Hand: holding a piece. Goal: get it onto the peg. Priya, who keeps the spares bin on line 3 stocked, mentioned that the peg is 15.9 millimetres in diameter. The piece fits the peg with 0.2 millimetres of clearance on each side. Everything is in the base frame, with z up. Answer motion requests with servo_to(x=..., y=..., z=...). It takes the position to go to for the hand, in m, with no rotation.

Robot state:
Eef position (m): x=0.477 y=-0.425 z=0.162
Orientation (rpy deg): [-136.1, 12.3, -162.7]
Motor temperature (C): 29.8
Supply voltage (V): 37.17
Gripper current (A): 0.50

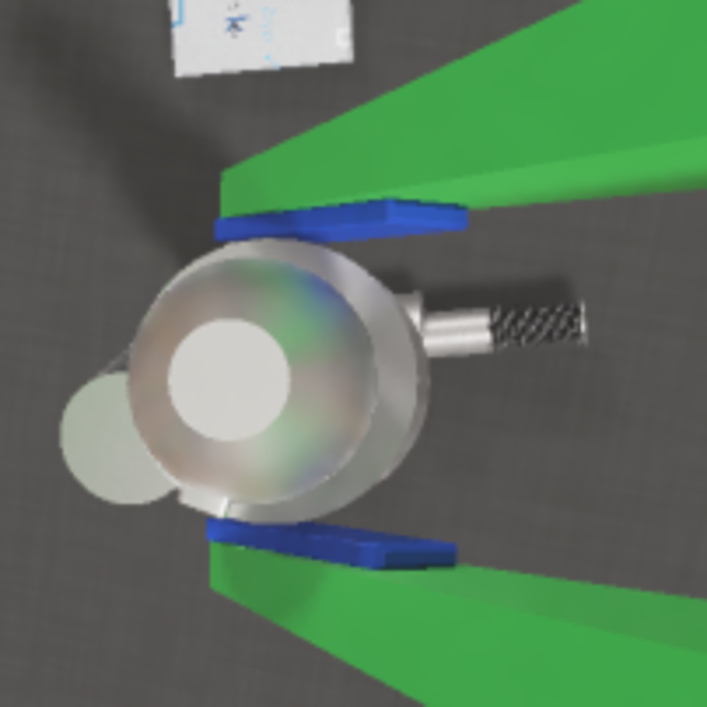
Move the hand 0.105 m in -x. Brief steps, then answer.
Now at x=0.477 y=-0.425 z=0.162
Move by x=-0.105 y=0.000 z=0.000
x: 0.477 - 0.105 = 0.372
y: -0.425 + 0.000 = -0.425
z: 0.162 + 0.000 = 0.162
Answer: servo_to(x=0.372, y=-0.425, z=0.162)
